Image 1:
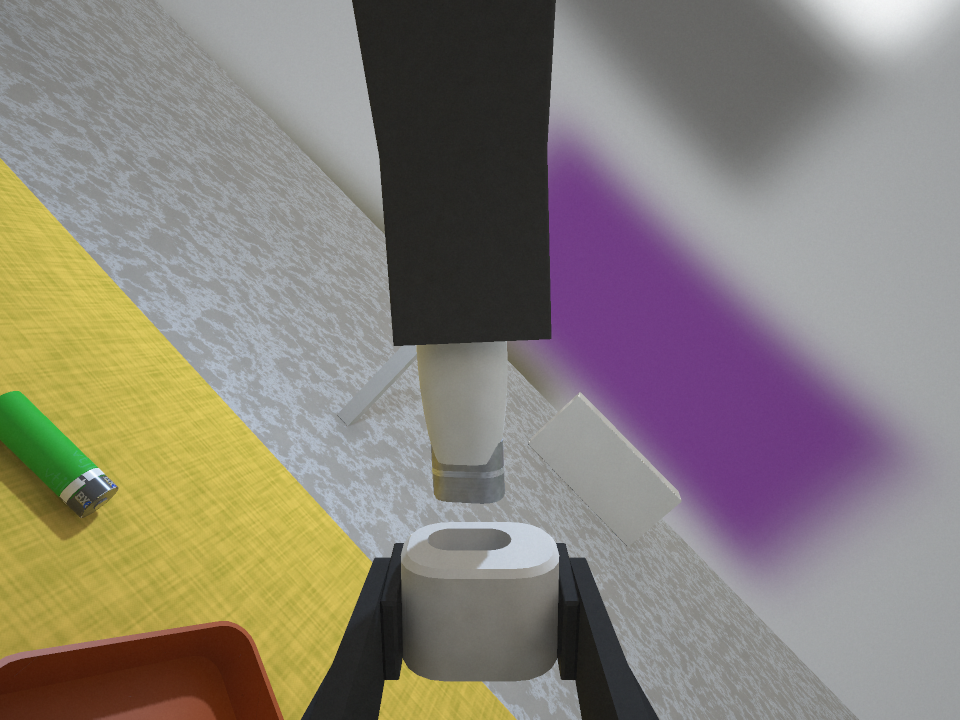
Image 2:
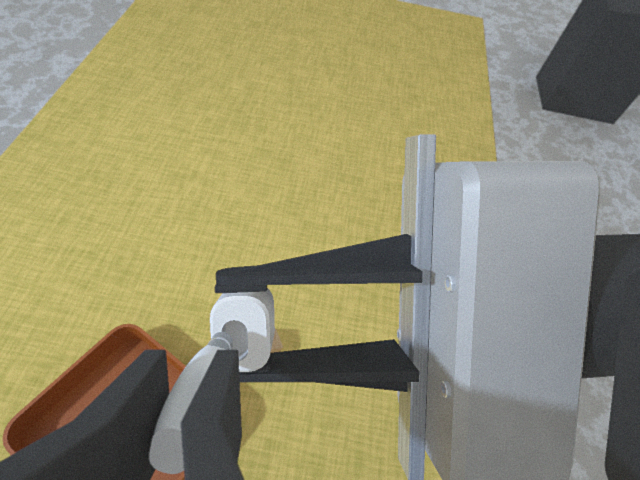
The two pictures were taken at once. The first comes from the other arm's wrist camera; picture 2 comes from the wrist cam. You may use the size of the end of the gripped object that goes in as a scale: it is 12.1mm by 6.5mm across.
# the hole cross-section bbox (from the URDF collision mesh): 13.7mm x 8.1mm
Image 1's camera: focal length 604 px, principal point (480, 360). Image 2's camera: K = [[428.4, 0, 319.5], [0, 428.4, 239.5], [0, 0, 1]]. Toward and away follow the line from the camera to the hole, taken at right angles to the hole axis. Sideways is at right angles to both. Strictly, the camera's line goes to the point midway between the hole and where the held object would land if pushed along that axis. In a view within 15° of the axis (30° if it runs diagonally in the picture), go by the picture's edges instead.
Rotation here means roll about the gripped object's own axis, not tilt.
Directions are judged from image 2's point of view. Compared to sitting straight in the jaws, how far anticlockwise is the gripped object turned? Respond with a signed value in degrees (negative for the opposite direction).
-14.3
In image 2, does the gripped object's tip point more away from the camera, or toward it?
away
